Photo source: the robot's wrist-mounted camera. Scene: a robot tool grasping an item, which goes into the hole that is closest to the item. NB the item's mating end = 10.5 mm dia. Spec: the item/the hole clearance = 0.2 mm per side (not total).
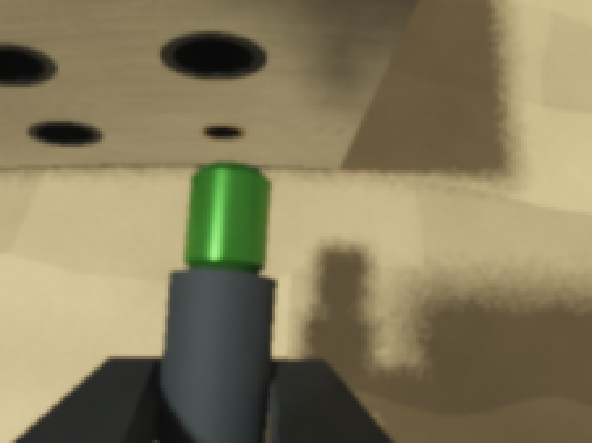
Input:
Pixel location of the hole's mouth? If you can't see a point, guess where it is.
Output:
x=213, y=57

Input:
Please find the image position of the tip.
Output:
x=232, y=169

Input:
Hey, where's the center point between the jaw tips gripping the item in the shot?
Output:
x=216, y=370

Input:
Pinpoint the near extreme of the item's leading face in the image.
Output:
x=233, y=161

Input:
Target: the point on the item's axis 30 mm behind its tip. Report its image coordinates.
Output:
x=213, y=405

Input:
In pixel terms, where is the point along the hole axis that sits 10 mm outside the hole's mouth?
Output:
x=209, y=126

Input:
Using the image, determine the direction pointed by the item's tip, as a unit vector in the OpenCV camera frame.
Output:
[0.07, -1.00, 0.02]

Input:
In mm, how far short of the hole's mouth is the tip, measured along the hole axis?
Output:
14.9 mm

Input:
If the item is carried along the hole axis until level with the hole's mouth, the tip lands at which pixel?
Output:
x=236, y=66

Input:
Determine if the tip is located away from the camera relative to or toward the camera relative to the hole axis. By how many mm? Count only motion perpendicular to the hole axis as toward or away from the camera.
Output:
Away, 2.5 mm

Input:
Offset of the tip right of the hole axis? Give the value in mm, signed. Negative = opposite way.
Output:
3.2

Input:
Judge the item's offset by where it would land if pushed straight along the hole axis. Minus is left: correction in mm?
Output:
-3.2 mm

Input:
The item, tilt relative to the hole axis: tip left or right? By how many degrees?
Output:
Right, 3 degrees

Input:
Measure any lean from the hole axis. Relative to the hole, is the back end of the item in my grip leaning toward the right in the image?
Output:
No
